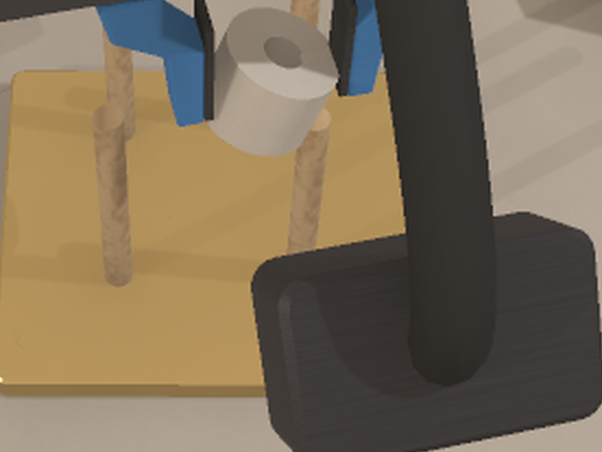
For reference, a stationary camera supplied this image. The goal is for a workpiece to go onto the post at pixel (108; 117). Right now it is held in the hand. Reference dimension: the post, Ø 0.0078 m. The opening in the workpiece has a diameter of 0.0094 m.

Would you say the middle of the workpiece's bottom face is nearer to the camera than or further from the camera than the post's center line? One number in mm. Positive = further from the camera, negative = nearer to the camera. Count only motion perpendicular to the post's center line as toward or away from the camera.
-16
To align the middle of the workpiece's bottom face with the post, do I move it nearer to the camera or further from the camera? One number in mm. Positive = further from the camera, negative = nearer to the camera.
16
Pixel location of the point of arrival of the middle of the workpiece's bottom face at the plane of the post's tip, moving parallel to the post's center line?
(249, 168)
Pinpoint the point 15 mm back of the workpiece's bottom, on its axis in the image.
(276, 66)
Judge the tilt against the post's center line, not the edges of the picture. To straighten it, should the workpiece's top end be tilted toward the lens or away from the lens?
Toward the lens, 5 degrees.
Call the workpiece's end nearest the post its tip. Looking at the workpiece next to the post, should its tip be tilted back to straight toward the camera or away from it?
Its tip should be tilted back away from the camera.
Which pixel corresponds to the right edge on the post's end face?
(123, 117)
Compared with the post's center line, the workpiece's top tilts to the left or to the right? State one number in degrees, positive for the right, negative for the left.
19
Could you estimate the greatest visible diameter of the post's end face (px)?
32 px
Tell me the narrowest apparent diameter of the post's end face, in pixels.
25 px
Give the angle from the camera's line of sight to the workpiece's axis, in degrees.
49°
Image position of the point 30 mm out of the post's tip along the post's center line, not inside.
(102, 33)
